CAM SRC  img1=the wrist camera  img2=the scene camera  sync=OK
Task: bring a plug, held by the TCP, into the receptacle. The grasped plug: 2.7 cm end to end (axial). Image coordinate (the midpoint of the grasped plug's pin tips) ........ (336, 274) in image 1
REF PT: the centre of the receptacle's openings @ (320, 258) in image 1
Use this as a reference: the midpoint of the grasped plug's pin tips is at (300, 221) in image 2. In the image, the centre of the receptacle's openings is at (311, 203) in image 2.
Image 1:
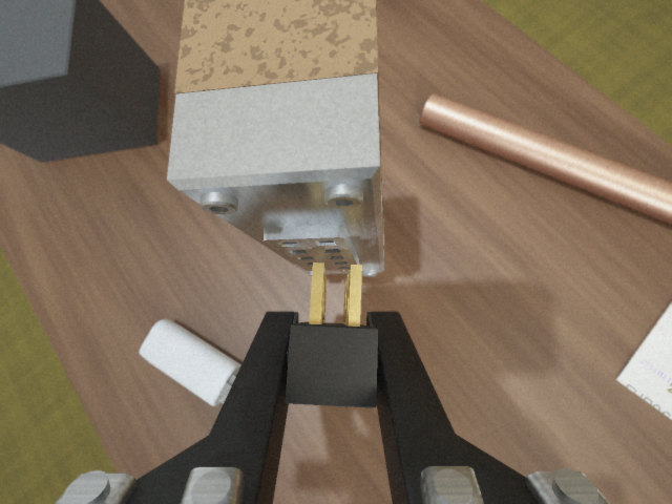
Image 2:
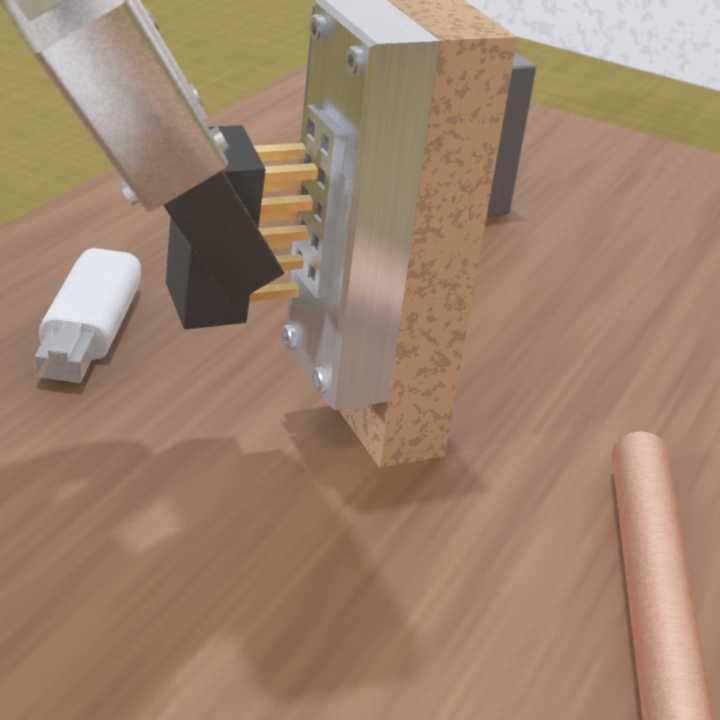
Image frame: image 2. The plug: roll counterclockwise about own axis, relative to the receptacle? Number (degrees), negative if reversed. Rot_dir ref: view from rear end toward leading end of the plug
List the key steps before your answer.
Across its leading end, its midline runs from (291, 282) to (310, 156)
Matched to the receptacle, that would run from (294, 289) to (306, 150)
So it's rolled about 9° clockwise
Final answer: -9
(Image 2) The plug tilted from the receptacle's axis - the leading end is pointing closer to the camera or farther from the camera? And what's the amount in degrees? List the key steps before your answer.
If it were straight, the plug would be seen about 68° from end-on
It's seen about 71° from end-on
Its rear end leans 71 - 68 = 3° farther from the camera, so its leading end points closer to the camera
Final answer: 3 degrees closer
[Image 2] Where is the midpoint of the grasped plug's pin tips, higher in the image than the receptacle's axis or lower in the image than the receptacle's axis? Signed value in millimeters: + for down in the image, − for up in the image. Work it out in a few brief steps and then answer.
Leading end at (300, 221), receptacle at (311, 203)
Gap along the axis ≈ 3.9 mm
Pushed straight in, it lands at (316, 220)
Its miss has a component of 17.6 px down in the image
Scale that way ≈ 4.5 px/mm
Offset = 17.6 / 4.5 = 3.9 mm
Final answer: 3.9
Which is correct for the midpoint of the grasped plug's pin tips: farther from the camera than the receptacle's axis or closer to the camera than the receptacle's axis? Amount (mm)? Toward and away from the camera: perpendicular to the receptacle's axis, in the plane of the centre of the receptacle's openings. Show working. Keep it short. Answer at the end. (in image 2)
Image 2: leading end at (300, 221), receptacle at (311, 203)
Image 1: leading end at (336, 274), receptacle at (320, 258)
Let g be the gap along the axis, d the offset away from image 2's camera, and s the offset downward in image 2
s ≈ 3.9 mm
In image 2 it looks 2.8 mm out along the axis: 0.93 g + 0.38 d = 2.8
In image 1 it looks 4.1 mm across the axis (right is positive): -0.78 d + 0.63 s = 4.1
Solving: g = 3.9 mm, d = -2.1 mm
Final answer: 2.1 mm closer
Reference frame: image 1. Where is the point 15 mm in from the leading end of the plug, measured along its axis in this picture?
(333, 333)
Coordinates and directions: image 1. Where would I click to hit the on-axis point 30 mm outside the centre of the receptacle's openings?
(319, 381)
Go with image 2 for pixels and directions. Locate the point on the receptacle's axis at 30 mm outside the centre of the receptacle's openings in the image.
(182, 215)
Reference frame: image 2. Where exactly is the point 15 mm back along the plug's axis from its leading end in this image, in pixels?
(235, 227)
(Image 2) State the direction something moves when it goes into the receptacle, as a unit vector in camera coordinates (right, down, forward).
[0.91, -0.13, 0.40]
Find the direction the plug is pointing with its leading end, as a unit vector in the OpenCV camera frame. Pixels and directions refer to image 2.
[0.93, -0.11, 0.35]
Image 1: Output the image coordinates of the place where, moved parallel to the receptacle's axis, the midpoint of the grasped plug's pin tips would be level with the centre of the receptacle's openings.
(336, 259)
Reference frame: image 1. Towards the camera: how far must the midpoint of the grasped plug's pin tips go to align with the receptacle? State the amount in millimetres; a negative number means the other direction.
1.8
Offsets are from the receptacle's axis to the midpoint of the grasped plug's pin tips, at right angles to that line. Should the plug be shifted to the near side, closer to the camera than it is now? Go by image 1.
Yes
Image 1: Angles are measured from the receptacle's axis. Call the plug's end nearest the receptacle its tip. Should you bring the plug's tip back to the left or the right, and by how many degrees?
The left, 3°
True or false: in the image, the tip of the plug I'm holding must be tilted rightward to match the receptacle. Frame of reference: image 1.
False
